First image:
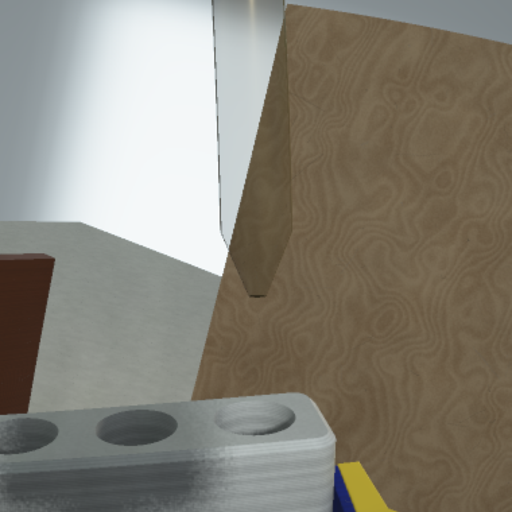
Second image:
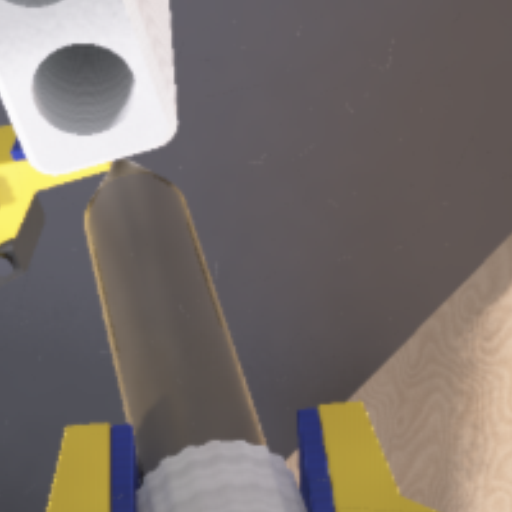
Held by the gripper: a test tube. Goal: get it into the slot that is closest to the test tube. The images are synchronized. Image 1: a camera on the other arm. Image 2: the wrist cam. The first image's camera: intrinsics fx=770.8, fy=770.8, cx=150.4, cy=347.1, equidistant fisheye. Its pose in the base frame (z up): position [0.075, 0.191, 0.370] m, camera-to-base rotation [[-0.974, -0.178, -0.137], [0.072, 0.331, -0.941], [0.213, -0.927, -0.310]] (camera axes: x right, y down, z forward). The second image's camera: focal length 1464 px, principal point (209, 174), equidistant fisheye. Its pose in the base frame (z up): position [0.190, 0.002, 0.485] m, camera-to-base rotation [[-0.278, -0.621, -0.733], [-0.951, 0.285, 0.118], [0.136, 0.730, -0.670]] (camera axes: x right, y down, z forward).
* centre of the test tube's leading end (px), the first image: (257, 296)
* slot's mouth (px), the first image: (254, 417)
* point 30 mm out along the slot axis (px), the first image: (251, 278)
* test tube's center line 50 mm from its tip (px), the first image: (250, 53)
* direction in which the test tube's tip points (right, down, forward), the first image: [0.04, 0.98, 0.21]
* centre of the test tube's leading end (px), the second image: (123, 169)
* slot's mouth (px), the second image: (83, 90)
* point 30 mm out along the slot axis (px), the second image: (79, 188)
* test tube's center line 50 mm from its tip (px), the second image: (180, 381)
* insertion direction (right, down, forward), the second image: [-0.05, -0.53, 0.85]
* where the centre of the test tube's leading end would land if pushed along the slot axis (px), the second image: (122, 90)
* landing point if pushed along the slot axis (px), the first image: (259, 404)

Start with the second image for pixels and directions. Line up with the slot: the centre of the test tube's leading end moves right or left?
left

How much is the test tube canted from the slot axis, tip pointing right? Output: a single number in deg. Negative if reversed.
-8

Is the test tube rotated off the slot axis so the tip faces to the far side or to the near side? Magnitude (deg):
far side, 1 degree
